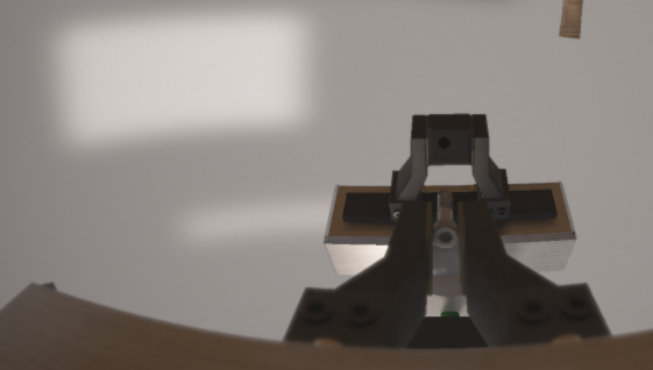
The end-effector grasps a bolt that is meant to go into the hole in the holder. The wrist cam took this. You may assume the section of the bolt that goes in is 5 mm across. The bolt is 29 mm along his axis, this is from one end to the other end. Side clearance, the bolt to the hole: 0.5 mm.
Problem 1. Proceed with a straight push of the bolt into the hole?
Yes. It's lined up and straight, so push it straight in.
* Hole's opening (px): (444, 142)
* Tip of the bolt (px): (444, 195)
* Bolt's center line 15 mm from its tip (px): (445, 215)
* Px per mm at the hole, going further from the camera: 2.0
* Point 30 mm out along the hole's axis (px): (444, 164)
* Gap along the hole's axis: 60 mm
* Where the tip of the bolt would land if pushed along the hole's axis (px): (443, 143)
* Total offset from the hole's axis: 0 mm
